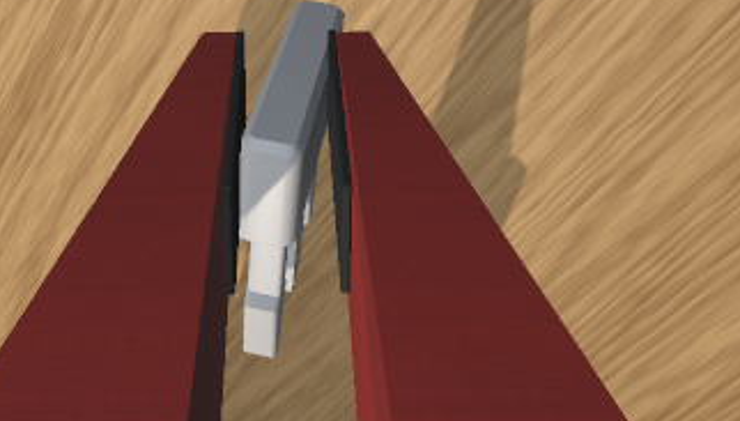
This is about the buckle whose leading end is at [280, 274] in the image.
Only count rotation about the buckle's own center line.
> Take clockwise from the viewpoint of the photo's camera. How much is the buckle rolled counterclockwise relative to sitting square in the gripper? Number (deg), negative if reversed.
-12
